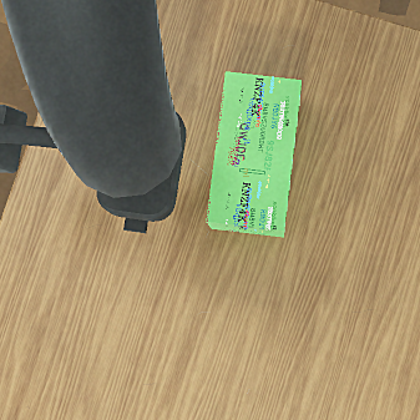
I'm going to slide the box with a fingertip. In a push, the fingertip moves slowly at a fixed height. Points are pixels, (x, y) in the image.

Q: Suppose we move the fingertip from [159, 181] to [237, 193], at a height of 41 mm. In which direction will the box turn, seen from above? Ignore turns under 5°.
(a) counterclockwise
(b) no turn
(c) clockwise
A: a

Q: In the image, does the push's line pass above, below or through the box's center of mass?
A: Below it

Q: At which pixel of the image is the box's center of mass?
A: [255, 156]

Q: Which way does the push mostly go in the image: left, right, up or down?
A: right
